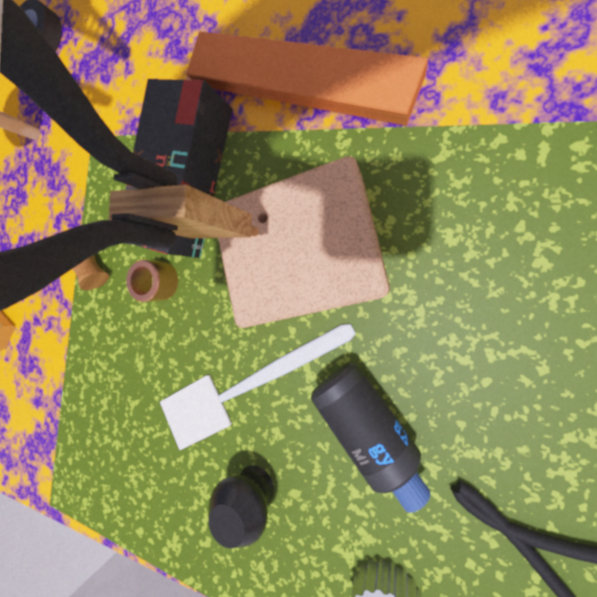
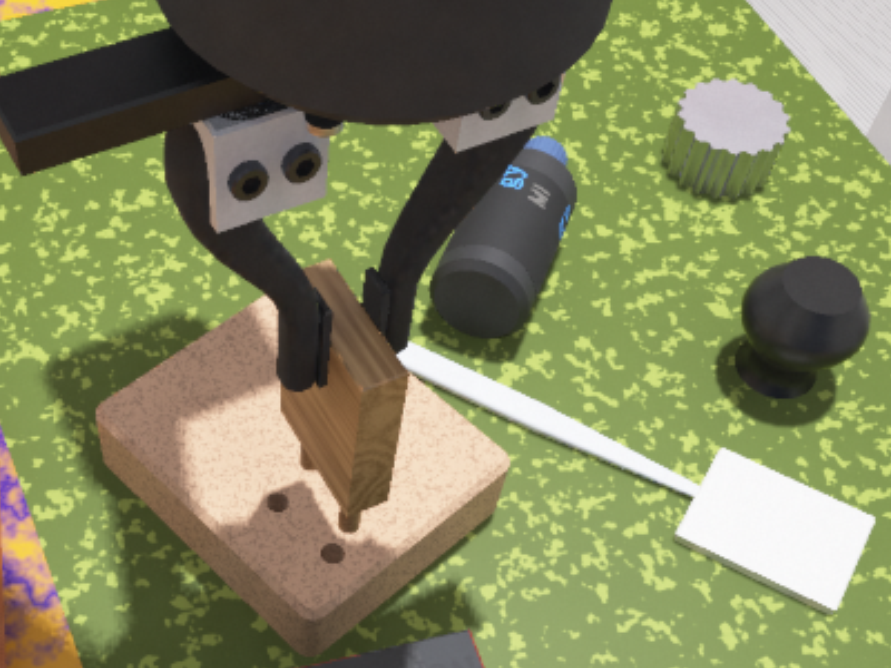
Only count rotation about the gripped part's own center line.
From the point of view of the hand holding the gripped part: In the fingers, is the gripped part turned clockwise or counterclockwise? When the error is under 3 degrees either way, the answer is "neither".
neither
